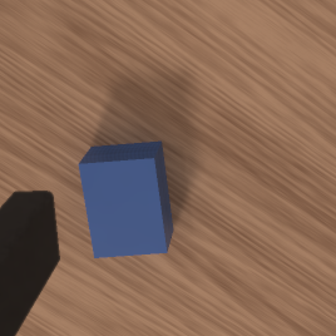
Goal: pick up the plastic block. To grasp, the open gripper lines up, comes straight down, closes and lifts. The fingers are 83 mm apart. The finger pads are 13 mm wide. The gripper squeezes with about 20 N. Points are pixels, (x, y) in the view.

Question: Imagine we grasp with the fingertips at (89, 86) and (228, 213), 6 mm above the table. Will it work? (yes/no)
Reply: no
